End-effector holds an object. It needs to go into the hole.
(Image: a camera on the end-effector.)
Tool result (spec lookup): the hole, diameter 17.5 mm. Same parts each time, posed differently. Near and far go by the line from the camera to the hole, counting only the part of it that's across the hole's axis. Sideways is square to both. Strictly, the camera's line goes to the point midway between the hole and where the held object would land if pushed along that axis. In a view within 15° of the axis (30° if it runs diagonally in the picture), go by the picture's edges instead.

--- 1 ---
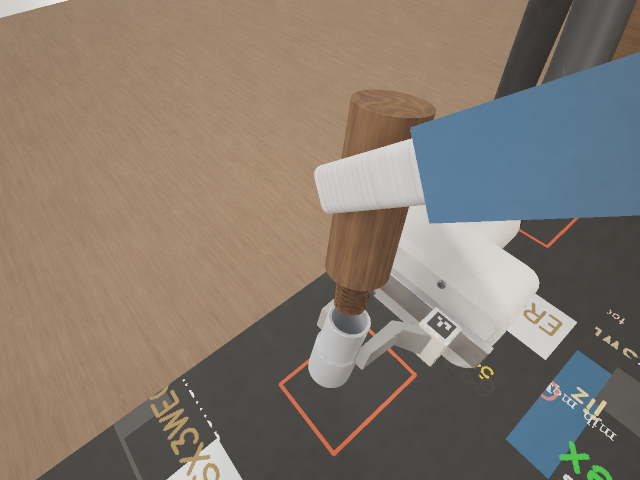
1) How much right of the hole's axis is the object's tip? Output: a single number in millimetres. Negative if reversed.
-2.5
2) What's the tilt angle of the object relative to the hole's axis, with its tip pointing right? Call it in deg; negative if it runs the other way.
7
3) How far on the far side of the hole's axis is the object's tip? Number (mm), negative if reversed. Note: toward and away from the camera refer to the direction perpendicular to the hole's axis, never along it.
4.2
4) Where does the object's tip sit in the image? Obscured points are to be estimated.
(349, 304)
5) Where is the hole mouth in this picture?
(349, 318)
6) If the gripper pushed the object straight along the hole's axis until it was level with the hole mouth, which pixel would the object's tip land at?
(347, 309)

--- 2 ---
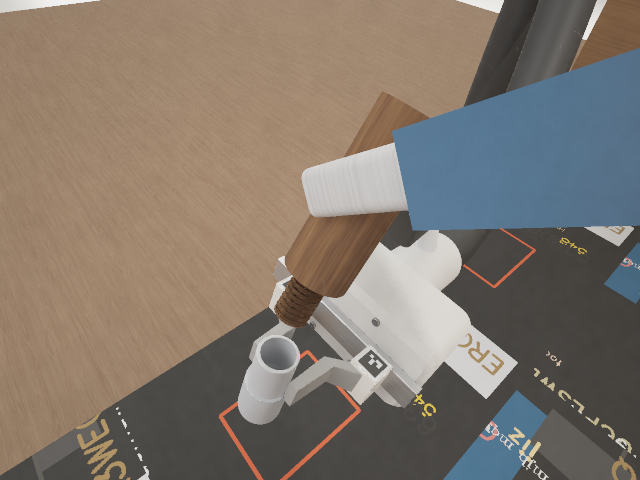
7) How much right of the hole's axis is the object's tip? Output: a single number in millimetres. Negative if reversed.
-1.3
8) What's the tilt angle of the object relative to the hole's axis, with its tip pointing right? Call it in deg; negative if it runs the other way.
-10
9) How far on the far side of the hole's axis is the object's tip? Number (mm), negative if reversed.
1.0
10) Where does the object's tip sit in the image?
(289, 315)
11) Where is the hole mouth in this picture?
(278, 353)
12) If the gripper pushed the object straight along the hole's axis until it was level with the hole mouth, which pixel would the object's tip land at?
(276, 350)

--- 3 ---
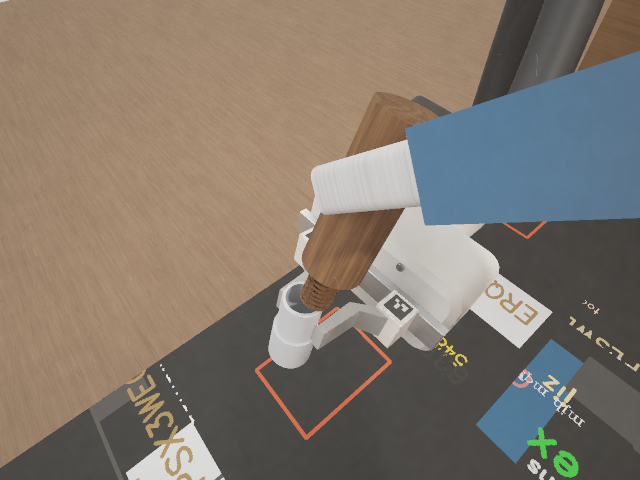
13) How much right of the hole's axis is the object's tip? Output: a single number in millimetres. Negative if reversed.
5.3
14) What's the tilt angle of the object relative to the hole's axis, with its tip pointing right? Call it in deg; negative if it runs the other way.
-7
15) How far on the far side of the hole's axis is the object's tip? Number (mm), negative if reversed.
-0.7
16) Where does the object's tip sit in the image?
(315, 299)
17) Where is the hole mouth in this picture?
(303, 298)
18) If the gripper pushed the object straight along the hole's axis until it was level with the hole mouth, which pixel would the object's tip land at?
(314, 302)

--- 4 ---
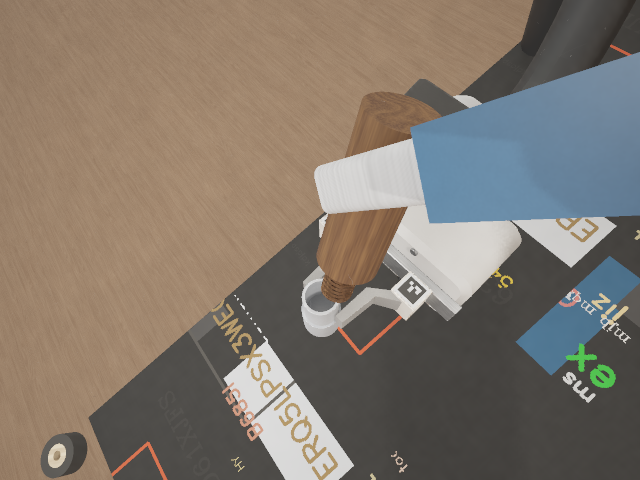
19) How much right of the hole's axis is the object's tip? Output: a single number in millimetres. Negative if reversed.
7.9
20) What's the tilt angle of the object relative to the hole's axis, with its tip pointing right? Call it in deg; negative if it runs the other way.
-12
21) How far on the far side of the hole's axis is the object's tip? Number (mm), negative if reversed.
-3.5
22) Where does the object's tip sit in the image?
(336, 290)
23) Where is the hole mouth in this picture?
(320, 296)
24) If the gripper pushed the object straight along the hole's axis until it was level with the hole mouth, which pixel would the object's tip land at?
(335, 302)

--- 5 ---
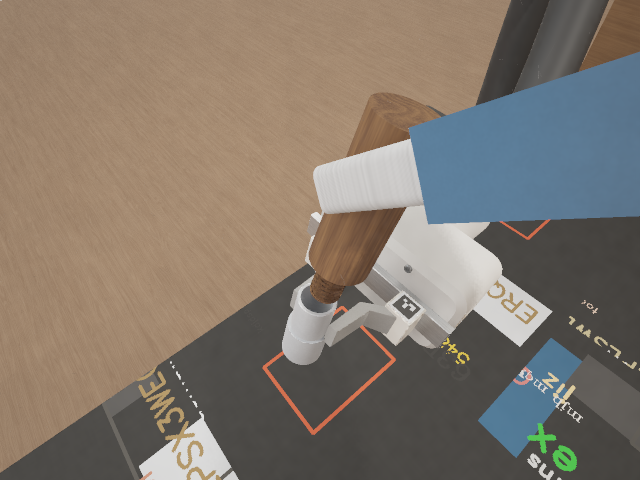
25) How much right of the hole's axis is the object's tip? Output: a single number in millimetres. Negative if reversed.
2.2
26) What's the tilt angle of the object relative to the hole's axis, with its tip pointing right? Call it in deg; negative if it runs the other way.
-4
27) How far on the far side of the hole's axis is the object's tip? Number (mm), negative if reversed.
-1.2
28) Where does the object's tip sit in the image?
(324, 291)
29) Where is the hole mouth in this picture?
(317, 298)
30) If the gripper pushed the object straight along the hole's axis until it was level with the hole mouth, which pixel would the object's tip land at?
(321, 301)

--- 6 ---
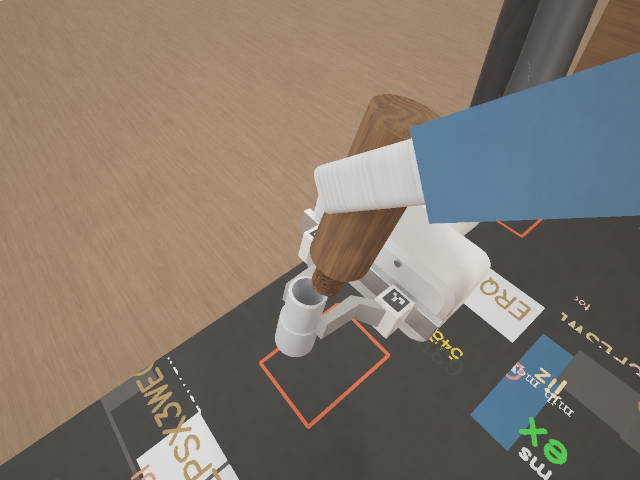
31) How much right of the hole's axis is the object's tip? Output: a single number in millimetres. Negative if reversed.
7.2
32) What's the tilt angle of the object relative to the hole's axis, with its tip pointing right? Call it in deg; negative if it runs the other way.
-5
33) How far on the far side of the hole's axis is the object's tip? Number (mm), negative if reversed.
-0.8
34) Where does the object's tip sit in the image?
(326, 283)
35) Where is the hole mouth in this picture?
(308, 291)
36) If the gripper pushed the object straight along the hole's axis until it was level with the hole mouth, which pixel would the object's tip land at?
(321, 296)
